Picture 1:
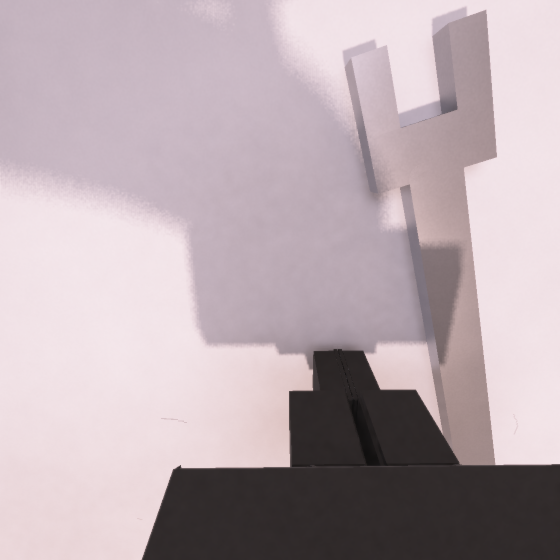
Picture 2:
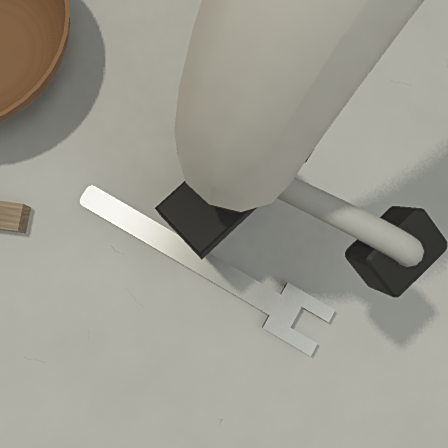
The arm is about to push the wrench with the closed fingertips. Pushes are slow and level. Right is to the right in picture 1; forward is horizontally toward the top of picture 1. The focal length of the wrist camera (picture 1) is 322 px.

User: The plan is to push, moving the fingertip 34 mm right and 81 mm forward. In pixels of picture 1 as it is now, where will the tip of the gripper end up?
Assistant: (447, 170)

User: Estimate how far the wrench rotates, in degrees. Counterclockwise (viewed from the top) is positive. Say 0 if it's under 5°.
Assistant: -12

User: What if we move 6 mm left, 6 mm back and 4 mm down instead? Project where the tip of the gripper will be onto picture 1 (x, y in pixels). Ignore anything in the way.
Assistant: (321, 371)
